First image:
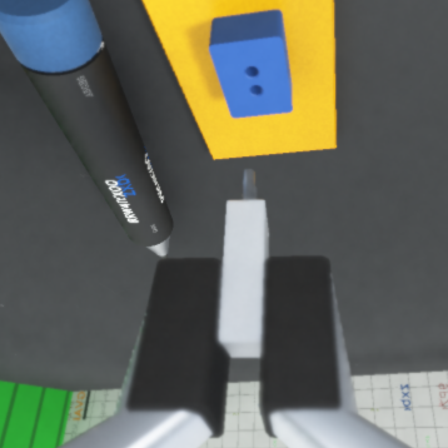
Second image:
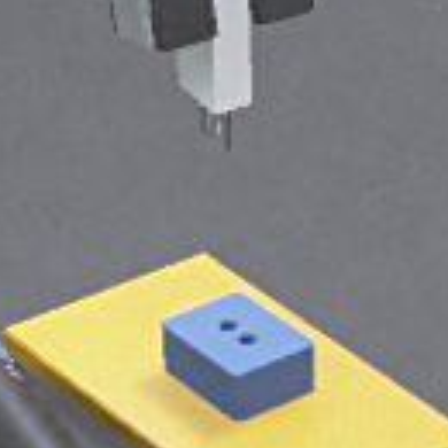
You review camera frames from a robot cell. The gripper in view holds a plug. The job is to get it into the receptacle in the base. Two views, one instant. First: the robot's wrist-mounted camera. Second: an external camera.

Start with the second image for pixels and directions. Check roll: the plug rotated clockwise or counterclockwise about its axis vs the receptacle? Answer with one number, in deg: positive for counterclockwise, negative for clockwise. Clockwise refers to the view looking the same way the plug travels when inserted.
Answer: -6
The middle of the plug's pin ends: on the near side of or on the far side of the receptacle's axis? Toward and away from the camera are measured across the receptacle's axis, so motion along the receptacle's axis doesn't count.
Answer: Far side
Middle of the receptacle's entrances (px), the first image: (254, 82)
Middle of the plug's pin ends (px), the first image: (250, 180)
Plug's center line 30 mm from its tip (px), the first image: (245, 345)
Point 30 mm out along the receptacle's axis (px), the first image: (250, 193)
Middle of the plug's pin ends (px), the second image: (217, 140)
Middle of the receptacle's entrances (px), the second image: (237, 332)
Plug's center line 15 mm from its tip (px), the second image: (213, 50)
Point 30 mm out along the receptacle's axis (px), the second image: (230, 158)
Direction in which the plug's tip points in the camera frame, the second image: [0.00, 0.83, 0.56]
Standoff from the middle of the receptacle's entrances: 31 mm
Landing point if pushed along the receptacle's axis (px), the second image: (224, 316)
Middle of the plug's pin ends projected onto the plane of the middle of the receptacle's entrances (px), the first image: (254, 62)
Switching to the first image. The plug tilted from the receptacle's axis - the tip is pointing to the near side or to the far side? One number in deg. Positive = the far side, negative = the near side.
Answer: 0
